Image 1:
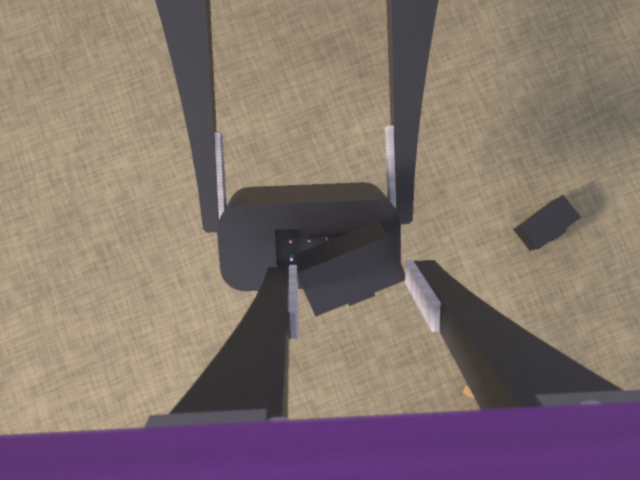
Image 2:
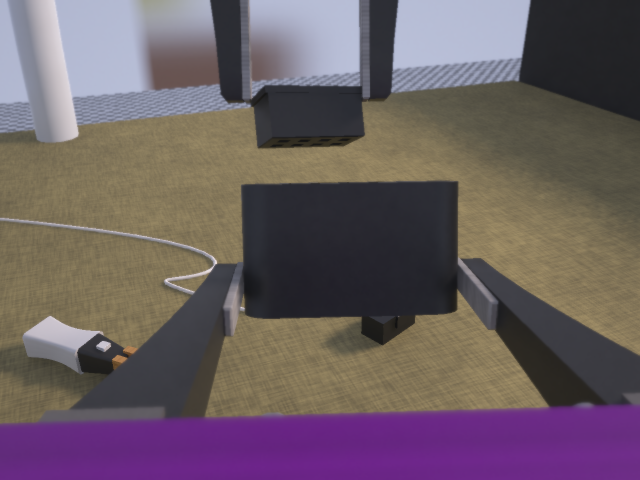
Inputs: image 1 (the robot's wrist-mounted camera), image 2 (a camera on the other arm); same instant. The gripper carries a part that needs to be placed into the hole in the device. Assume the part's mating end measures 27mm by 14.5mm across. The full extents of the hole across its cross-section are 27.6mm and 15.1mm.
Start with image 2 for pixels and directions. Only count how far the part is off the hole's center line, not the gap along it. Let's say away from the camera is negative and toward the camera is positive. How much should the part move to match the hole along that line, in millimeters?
-1 mm
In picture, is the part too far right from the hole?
No
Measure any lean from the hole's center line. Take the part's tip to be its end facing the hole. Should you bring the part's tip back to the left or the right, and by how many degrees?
The left, 5°
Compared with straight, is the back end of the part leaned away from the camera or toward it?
Away from the camera
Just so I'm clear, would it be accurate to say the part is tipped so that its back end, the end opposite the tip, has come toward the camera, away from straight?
No
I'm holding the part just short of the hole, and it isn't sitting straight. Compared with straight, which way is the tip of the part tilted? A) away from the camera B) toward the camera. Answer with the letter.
B
